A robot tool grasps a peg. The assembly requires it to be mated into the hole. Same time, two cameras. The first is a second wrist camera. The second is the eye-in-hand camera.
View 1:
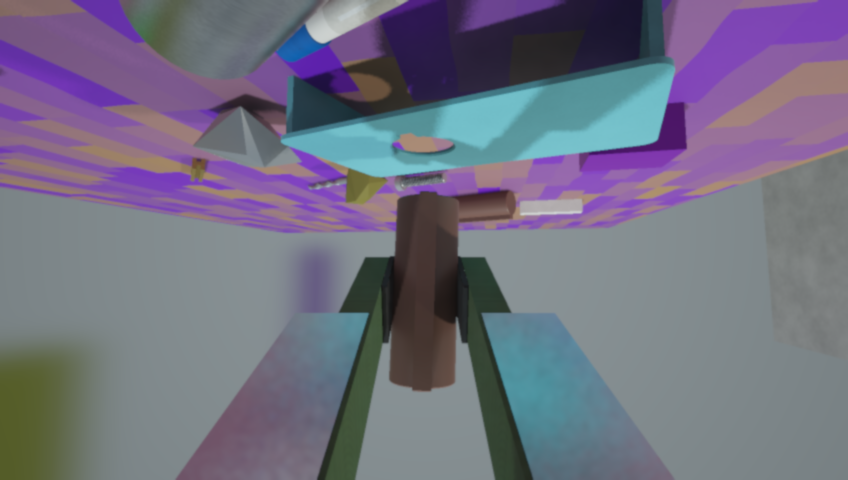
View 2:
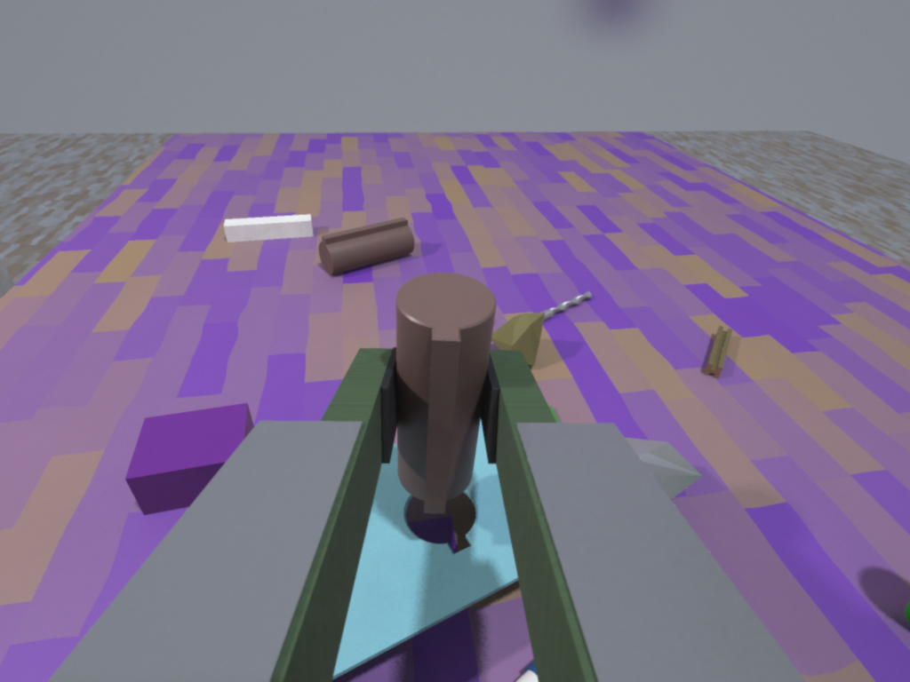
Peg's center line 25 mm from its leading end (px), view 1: (425, 266)
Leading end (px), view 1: (428, 201)

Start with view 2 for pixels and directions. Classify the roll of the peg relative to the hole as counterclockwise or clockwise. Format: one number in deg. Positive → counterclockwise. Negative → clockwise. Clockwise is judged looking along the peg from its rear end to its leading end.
-27

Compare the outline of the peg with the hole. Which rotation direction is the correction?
Counterclockwise

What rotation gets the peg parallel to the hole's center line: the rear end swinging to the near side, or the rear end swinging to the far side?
Far side

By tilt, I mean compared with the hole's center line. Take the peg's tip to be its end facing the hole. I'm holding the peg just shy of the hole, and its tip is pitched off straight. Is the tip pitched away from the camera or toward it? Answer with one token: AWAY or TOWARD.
AWAY
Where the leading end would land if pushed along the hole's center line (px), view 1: (428, 147)
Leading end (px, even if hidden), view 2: (435, 470)
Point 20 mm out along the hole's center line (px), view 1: (422, 198)
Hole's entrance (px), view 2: (441, 510)
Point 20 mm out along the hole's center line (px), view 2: (441, 471)
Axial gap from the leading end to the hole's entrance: 21.1 mm
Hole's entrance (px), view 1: (422, 147)

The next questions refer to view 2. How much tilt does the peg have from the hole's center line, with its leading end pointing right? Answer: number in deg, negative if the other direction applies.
-2

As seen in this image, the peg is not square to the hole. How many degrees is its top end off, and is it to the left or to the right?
2 degrees, to the right
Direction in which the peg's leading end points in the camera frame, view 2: [-0.08, 0.78, 0.62]
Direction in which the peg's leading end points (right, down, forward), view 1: [0.03, -0.99, 0.15]
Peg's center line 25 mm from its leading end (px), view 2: (438, 415)
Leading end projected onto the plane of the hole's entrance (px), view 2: (435, 511)
